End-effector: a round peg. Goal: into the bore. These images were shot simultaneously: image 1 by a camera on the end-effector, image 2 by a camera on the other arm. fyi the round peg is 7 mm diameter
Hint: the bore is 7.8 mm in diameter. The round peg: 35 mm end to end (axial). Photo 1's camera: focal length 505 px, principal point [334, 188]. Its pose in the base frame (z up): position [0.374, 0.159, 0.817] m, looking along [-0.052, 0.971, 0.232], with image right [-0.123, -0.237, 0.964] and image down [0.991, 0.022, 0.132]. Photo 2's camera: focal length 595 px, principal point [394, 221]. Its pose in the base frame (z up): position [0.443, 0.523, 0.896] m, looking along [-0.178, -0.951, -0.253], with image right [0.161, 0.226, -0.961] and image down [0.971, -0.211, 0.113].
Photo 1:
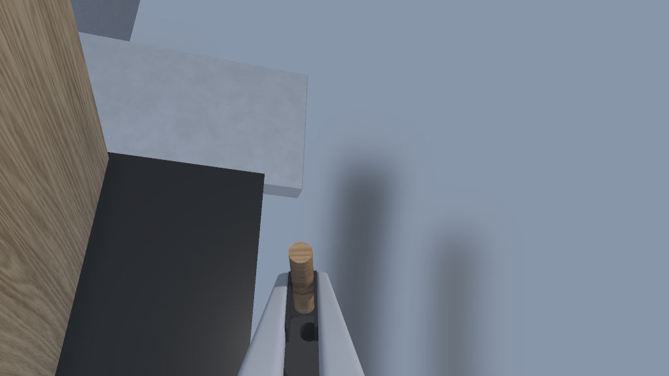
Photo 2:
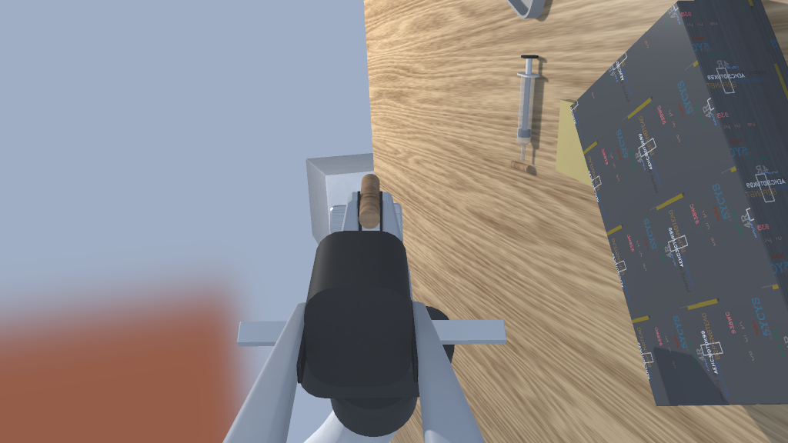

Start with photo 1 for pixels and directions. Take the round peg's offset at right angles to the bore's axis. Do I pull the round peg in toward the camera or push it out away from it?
Push it out away from the camera, 1 mm.
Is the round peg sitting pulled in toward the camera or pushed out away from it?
Pulled in toward the camera, 1 mm.
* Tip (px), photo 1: [304, 304]
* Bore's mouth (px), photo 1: [309, 331]
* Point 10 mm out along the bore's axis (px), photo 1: [308, 321]
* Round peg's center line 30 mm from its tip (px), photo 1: [301, 260]
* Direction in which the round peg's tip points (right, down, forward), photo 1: [-0.01, 0.62, 0.79]
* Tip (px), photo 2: [369, 219]
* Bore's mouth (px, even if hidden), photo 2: [365, 254]
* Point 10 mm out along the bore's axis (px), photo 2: [365, 239]
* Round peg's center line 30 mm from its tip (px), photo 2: [370, 186]
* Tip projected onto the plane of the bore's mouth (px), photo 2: [368, 259]
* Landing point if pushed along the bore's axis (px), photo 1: [307, 335]
